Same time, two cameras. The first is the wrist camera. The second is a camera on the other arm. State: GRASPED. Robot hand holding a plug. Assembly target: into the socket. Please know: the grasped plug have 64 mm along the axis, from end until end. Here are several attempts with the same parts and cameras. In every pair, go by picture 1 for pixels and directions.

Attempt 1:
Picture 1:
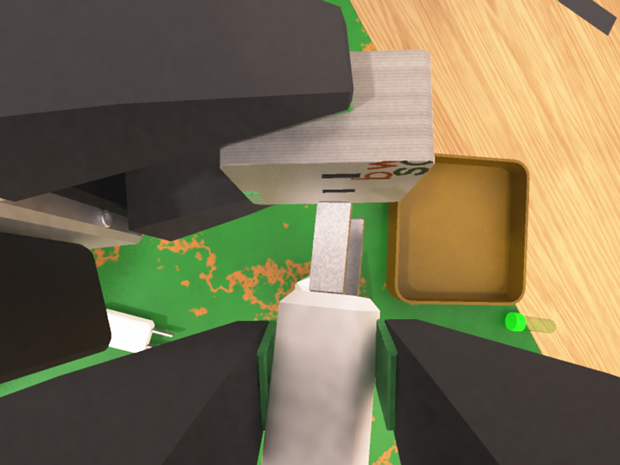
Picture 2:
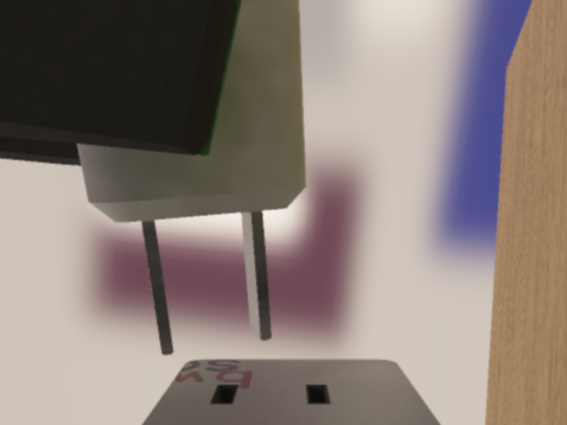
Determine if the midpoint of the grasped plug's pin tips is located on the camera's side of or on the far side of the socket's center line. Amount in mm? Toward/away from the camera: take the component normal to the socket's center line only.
camera's side, 7 mm
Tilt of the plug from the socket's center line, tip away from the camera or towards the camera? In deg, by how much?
away, 3 degrees
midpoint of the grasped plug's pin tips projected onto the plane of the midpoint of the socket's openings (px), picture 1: (342, 174)

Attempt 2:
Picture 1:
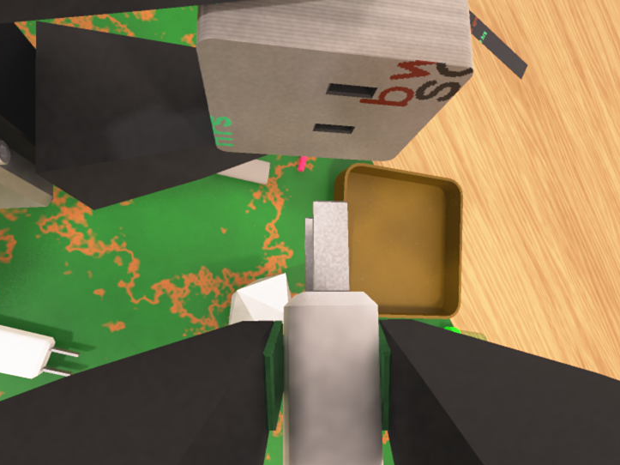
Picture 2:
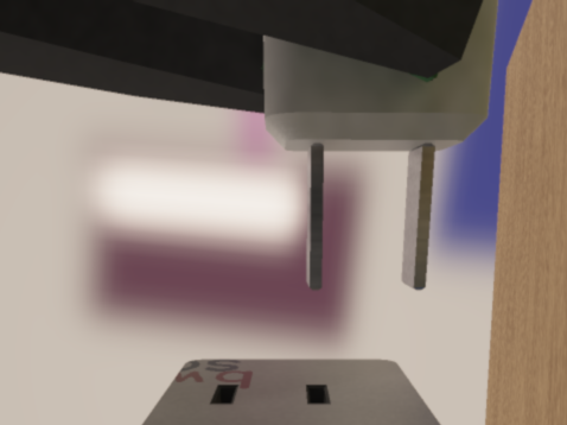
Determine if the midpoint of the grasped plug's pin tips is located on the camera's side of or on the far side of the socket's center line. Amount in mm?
far side, 11 mm
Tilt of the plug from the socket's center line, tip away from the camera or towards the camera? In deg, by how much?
0 degrees
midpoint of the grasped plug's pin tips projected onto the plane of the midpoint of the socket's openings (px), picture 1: (323, 141)

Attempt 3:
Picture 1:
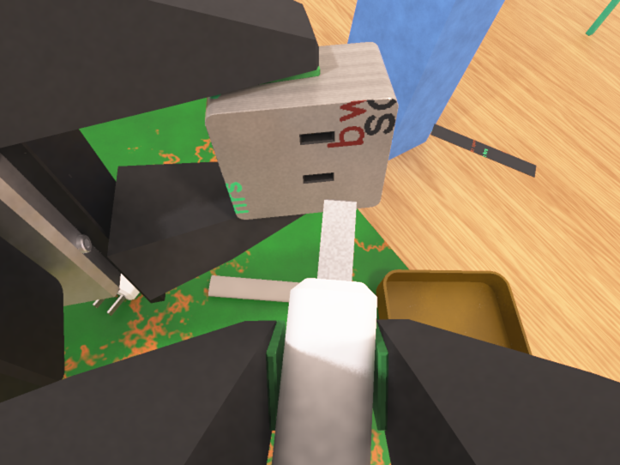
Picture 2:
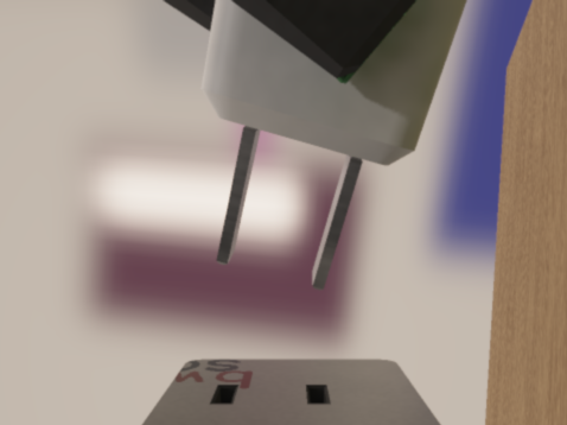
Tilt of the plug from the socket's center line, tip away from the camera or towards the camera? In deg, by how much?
towards, 14 degrees
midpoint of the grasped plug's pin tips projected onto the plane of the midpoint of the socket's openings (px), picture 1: (329, 158)

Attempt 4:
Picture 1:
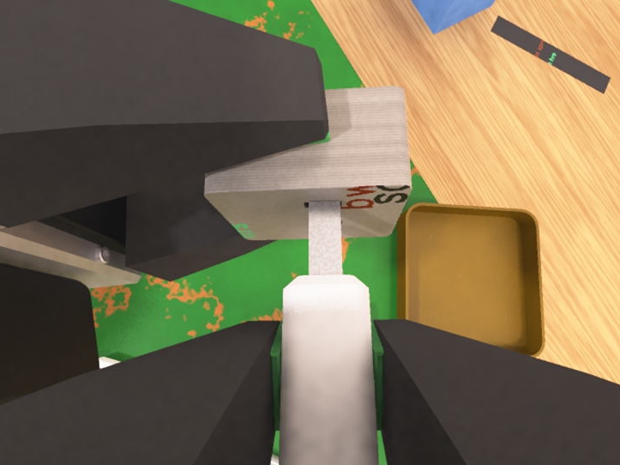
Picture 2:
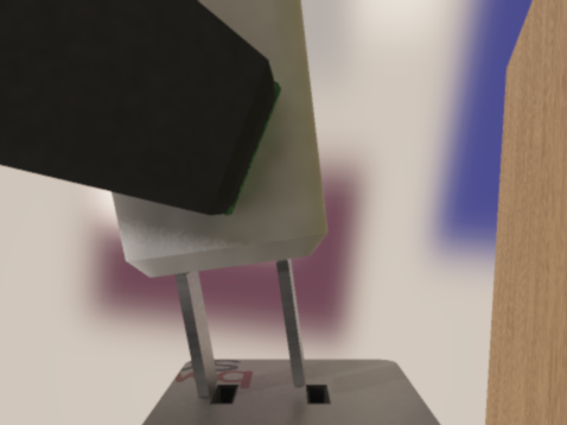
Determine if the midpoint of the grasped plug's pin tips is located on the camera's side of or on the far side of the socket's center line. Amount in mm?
camera's side, 2 mm
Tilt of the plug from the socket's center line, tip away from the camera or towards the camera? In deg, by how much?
away, 8 degrees
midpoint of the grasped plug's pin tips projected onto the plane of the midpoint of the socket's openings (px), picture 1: (324, 211)

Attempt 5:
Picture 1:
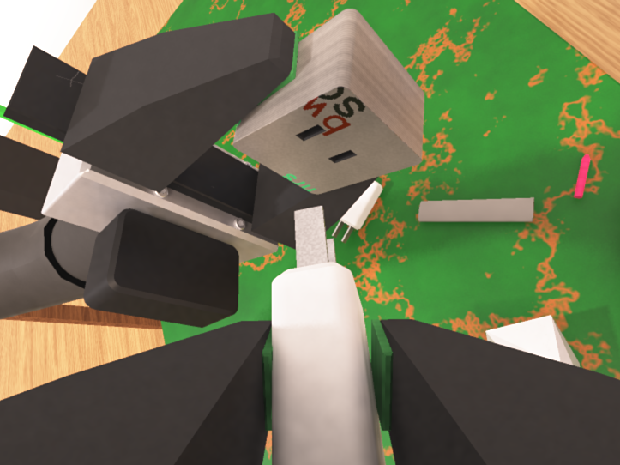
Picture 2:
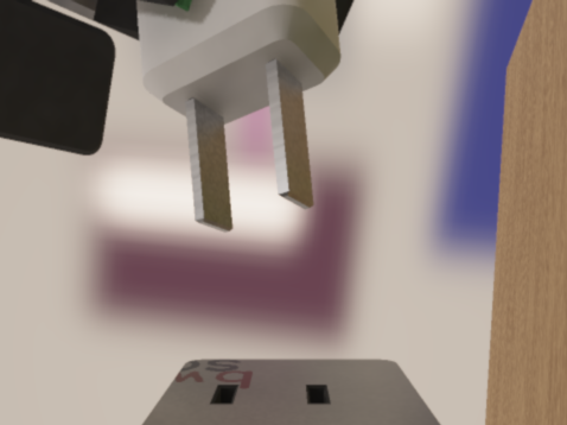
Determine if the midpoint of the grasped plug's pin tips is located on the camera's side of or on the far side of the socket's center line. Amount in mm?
camera's side, 3 mm
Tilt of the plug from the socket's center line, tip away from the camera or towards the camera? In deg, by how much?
away, 18 degrees
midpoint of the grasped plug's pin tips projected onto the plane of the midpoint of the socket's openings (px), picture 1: (326, 139)

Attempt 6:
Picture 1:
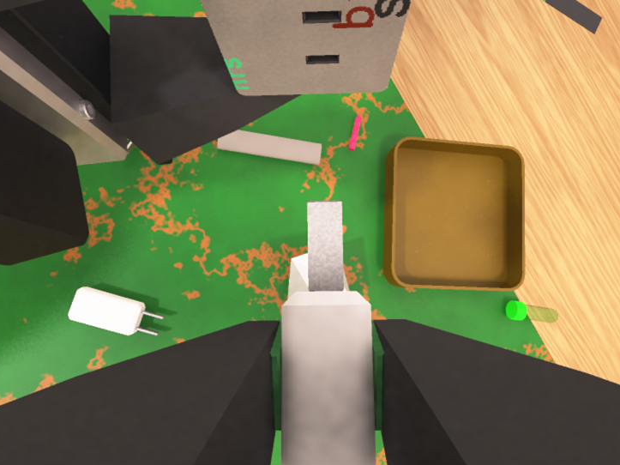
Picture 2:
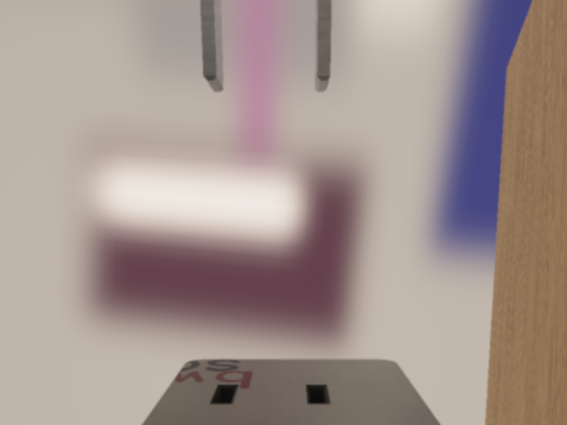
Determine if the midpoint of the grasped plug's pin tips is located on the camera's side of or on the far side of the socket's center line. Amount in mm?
0 mm
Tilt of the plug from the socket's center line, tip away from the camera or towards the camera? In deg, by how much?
0 degrees
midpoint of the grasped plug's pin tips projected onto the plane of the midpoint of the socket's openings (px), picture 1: (322, 40)
